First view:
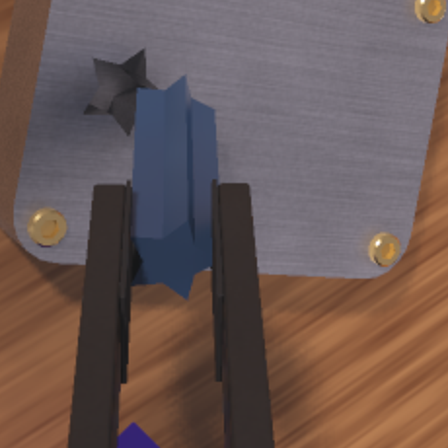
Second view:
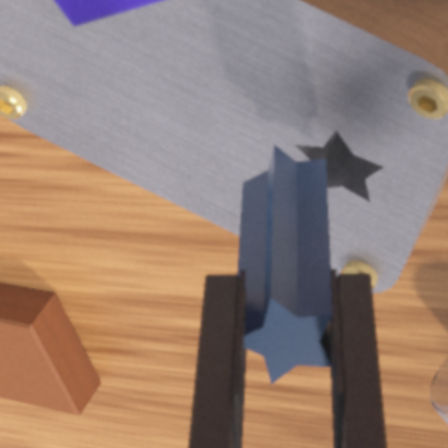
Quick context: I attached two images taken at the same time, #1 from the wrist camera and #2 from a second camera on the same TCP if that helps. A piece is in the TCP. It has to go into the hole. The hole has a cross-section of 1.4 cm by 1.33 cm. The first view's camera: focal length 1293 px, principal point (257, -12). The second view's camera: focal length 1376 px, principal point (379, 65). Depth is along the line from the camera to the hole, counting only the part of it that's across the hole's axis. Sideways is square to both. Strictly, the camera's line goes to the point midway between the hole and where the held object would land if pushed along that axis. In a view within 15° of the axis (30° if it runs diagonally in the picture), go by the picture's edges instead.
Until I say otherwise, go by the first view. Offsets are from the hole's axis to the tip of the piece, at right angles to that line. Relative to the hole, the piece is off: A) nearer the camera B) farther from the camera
B
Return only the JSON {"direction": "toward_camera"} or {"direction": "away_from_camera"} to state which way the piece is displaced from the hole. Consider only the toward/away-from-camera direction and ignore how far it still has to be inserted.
{"direction": "away_from_camera"}
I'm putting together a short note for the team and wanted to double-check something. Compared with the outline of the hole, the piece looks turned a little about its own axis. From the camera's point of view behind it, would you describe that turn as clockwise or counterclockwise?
Counterclockwise
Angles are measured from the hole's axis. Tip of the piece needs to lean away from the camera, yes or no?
No
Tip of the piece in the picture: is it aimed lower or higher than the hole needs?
higher
